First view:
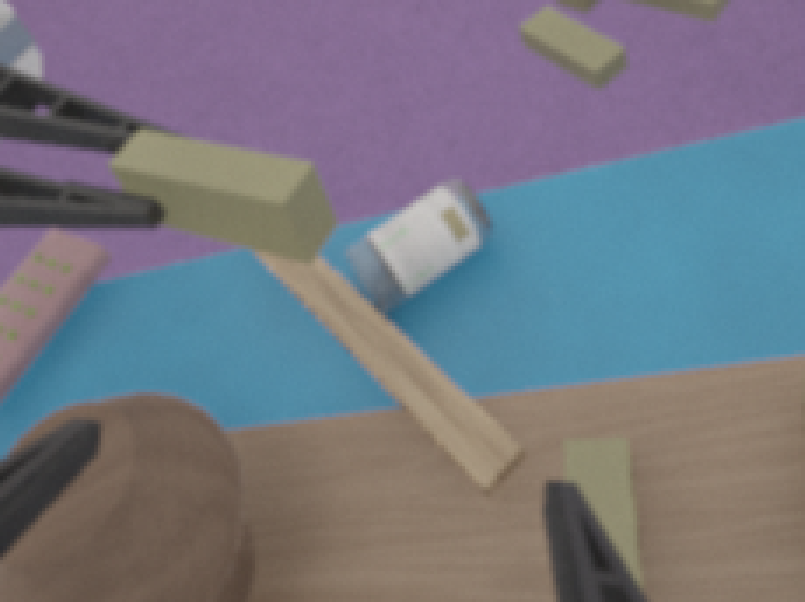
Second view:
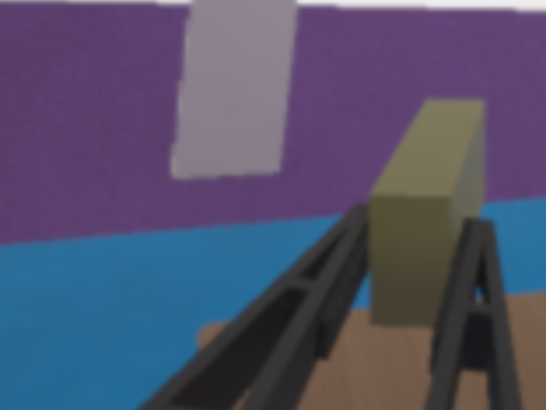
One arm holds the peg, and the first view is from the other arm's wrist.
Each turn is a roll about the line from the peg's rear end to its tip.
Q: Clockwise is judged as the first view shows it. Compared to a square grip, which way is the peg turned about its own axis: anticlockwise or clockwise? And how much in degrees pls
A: clockwise, 6°
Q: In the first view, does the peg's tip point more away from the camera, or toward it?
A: toward
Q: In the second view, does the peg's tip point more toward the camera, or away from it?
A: away
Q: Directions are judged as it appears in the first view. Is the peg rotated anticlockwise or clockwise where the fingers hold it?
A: clockwise
